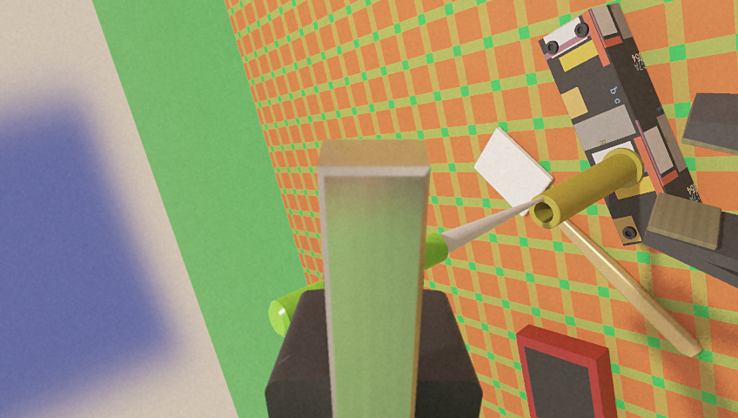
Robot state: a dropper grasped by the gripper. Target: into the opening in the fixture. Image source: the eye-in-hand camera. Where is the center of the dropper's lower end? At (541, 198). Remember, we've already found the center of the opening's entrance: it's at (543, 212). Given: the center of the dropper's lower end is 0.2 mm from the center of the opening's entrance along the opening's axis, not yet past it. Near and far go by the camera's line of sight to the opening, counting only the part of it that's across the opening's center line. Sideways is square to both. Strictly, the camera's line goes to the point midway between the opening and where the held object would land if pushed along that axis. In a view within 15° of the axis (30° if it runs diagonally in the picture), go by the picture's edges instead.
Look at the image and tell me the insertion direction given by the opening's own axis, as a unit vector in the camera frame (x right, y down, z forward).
[0.78, -0.33, 0.54]
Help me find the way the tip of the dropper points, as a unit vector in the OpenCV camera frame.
[0.76, -0.27, 0.59]
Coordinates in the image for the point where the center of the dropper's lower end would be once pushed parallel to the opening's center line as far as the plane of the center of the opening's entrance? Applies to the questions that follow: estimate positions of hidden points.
(542, 198)
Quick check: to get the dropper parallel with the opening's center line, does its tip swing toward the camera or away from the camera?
toward
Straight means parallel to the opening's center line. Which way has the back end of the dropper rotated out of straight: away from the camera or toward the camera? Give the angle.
Toward the camera, 4°
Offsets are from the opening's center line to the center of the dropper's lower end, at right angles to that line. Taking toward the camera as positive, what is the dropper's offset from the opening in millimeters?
2.6 mm
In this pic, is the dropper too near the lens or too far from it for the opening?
Too near
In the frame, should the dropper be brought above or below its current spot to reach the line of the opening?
Below
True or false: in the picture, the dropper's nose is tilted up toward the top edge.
False
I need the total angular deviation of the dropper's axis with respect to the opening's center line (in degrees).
5°
